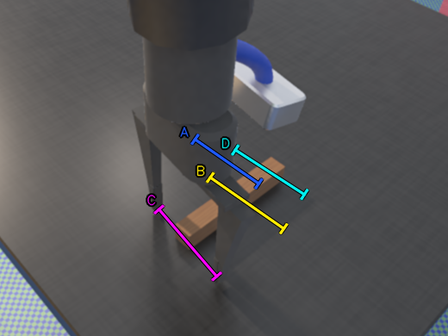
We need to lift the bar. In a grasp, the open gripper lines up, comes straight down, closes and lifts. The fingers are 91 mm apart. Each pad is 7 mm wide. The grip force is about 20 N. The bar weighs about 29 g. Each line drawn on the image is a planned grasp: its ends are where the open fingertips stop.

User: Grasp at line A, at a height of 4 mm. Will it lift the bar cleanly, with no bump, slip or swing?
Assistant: No
